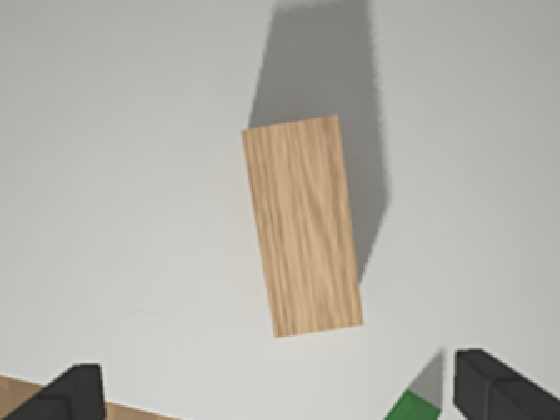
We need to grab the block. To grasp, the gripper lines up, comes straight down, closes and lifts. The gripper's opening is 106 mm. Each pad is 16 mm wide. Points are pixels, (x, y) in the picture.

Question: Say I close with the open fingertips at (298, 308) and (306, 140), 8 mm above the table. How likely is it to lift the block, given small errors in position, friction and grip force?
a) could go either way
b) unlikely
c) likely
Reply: b
